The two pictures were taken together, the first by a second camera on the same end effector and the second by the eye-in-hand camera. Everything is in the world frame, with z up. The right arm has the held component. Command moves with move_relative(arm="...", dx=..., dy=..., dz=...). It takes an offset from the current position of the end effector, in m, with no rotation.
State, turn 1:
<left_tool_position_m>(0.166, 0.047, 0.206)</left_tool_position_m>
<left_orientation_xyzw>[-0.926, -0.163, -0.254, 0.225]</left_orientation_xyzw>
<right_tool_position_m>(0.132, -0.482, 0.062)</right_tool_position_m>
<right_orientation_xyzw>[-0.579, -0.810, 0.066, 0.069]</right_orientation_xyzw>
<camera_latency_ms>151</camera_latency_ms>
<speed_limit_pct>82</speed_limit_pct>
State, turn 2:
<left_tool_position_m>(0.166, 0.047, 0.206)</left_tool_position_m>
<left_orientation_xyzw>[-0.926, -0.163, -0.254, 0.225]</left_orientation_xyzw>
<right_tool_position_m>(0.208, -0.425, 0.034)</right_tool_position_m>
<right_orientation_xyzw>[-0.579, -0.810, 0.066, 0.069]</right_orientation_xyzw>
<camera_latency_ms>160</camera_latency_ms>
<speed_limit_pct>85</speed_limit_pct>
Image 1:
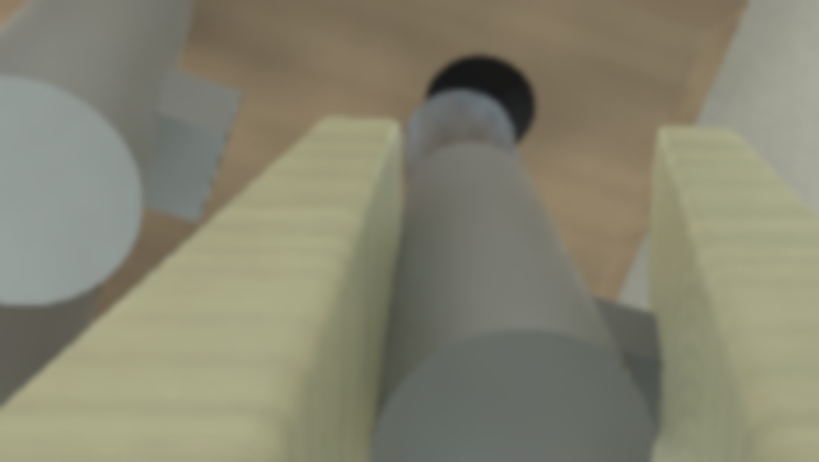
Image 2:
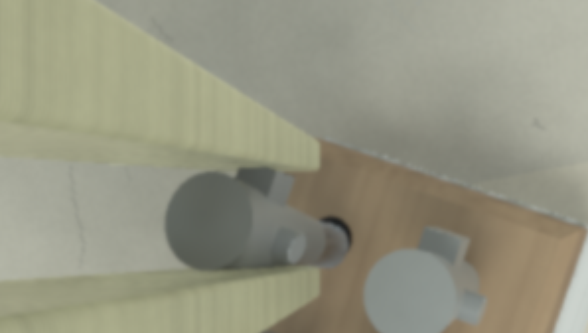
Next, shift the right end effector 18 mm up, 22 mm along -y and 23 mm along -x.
move_relative(arm="right", dx=-0.023, dy=-0.022, dz=0.018)
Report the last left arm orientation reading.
[-0.926, -0.163, -0.254, 0.225]
